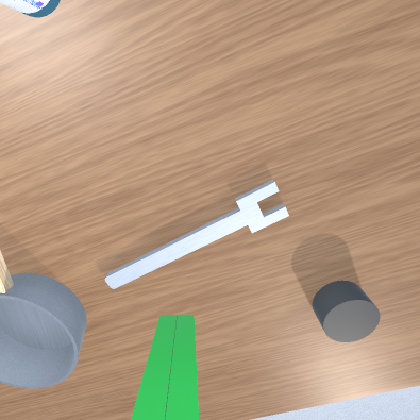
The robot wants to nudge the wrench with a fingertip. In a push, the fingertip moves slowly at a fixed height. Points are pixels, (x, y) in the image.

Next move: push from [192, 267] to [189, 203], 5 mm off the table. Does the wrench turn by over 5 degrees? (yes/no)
yes
